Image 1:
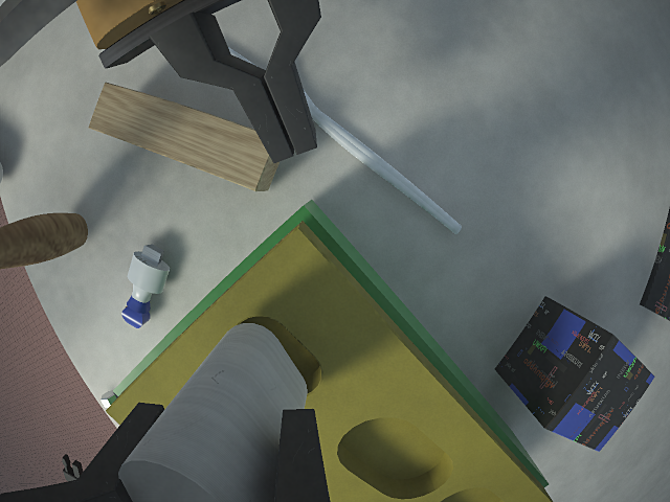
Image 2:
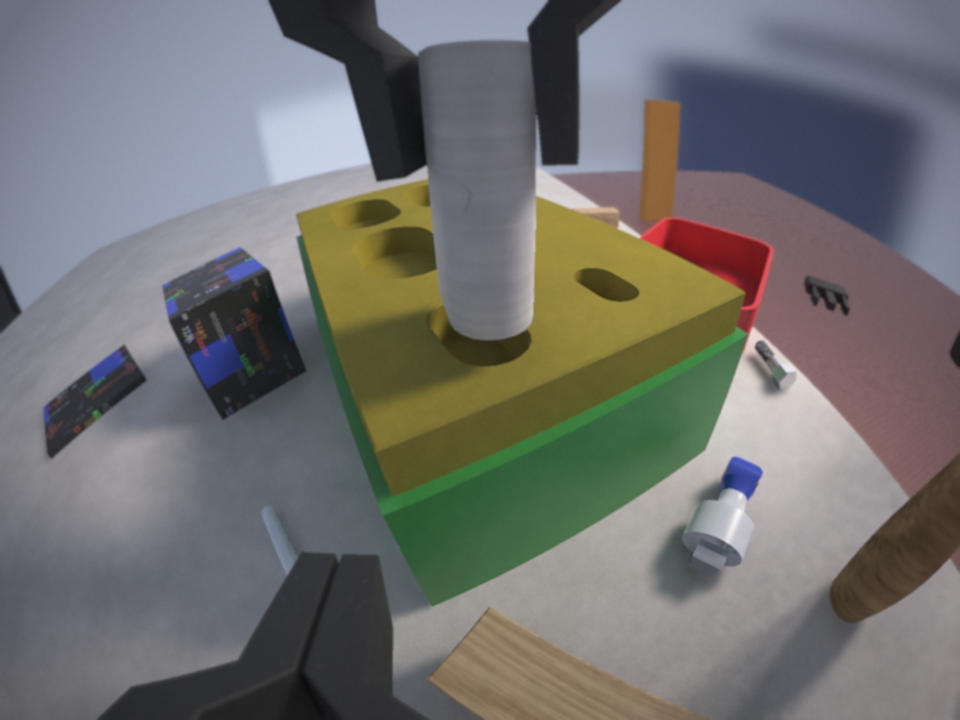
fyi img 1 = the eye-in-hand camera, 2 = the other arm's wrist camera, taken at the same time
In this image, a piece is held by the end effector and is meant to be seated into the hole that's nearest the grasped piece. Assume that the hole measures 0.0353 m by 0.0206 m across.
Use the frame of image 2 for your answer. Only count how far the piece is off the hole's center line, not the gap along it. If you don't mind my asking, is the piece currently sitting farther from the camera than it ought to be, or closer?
closer
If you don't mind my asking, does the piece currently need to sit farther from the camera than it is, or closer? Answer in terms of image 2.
farther
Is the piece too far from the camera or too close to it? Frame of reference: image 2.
Too close to the camera, by 1 mm.
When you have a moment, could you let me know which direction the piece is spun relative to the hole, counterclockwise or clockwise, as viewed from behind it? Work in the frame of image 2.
Clockwise
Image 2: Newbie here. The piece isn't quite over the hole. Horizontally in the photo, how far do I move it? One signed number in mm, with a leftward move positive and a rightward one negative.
+3 mm
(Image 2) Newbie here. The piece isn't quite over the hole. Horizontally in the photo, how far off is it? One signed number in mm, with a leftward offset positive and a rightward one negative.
-3 mm
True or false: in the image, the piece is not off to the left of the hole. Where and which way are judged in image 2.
True
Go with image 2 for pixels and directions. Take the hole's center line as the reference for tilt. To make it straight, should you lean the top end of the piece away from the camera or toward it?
away
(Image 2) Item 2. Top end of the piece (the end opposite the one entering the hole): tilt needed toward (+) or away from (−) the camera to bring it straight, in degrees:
-2°
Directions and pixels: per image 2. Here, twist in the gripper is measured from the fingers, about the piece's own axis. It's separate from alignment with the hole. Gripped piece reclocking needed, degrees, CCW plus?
-27°
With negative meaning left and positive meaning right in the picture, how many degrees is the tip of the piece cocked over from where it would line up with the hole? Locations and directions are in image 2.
-2°
